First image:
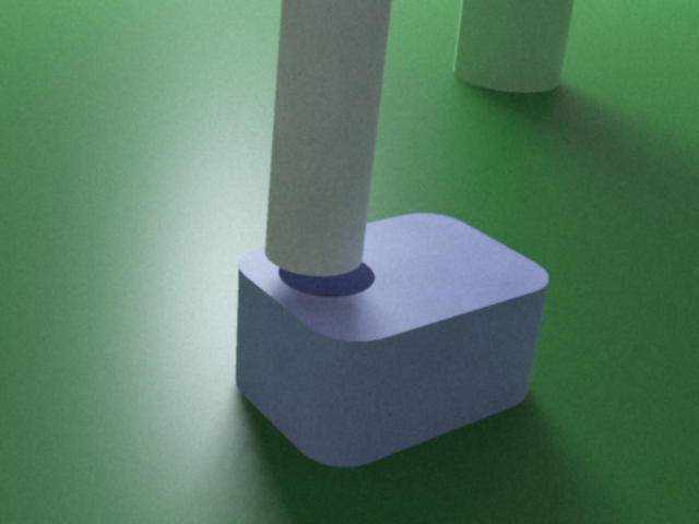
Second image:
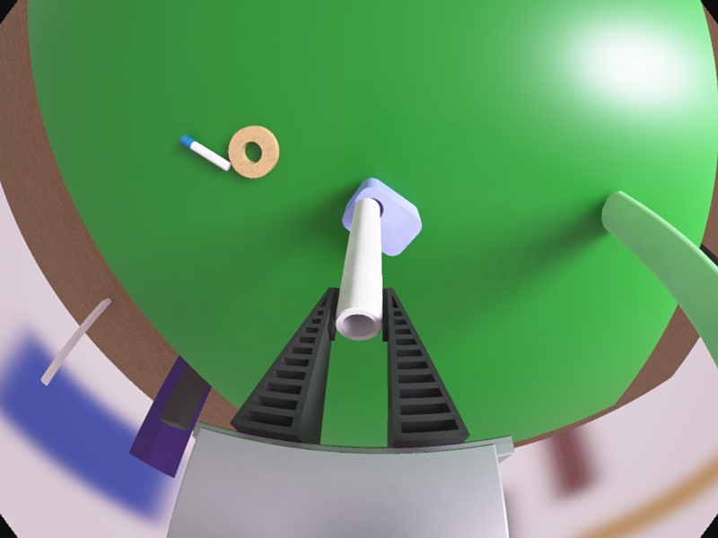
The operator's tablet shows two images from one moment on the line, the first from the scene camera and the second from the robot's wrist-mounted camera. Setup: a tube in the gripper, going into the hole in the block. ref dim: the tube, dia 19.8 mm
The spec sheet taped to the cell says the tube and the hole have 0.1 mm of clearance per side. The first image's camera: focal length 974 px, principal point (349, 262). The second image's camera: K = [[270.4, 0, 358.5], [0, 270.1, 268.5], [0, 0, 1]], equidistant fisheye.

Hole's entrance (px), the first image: (326, 273)
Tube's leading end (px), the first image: (313, 254)
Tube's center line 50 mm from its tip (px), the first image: (336, 3)
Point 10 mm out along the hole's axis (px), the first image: (330, 229)
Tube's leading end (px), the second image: (366, 209)
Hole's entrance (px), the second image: (371, 209)
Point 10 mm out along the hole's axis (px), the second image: (370, 214)
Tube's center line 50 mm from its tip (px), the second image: (364, 240)
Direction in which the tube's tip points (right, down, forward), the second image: [0.05, -0.58, 0.82]
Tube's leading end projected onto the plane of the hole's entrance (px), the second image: (367, 207)
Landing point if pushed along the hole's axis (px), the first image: (312, 278)
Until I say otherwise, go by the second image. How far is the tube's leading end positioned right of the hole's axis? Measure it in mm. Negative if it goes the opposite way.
-3.4
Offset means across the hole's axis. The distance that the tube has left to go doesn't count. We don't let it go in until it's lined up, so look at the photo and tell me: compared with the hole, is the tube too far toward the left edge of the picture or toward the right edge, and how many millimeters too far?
Toward the left edge, 3.4 mm
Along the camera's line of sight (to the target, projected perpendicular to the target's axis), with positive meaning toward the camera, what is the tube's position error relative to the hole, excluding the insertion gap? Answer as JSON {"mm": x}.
{"mm": 1.6}
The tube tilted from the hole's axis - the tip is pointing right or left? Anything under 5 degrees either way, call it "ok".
ok
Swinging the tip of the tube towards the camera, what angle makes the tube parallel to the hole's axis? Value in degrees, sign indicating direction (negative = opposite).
-1
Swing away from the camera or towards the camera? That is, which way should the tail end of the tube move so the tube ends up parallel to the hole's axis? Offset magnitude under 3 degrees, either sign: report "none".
none
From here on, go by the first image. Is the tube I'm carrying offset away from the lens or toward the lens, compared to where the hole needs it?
It's offset toward the lens.
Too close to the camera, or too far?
Too close.
